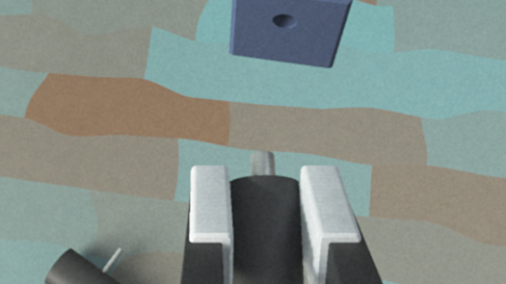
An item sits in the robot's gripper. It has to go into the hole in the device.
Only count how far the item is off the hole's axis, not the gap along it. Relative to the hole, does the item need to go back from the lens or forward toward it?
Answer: Forward toward the lens, 3.3 mm.
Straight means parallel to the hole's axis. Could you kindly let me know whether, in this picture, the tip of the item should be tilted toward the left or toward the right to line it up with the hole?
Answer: The tip should be tilted toward the right.
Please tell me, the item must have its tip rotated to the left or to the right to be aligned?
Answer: To the right.
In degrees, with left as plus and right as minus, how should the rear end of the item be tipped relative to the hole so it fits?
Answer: +9°
